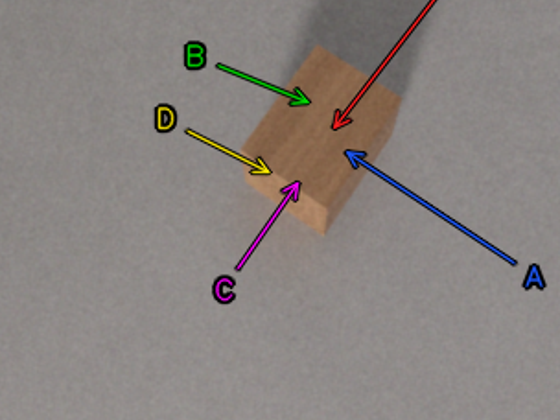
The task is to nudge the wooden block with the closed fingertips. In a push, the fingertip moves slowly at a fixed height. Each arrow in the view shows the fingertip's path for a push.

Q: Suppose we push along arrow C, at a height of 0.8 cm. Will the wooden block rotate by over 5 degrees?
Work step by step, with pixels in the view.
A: The push goes from (238, 268) to (297, 183).
In the view, it goes mostly up.
The center of mass is at (320, 142). Projected to the push's height, it's at (320, 149).
The push's line passes through the center of mass.
Pushing up, through the center of mass, slides it with almost no turn.
Answer: No.
